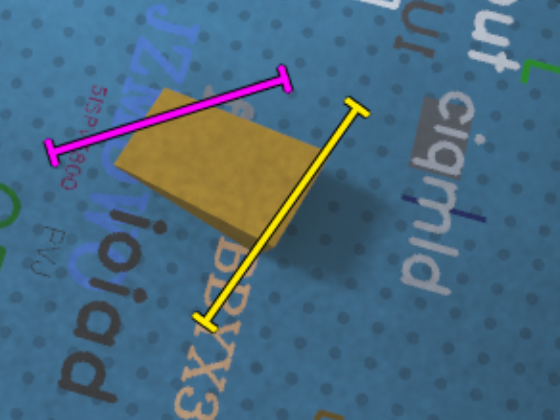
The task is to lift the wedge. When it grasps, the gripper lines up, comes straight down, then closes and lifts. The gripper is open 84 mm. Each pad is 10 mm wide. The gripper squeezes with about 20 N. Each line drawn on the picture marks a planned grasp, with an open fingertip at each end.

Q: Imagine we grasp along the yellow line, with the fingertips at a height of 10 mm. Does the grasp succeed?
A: Yes
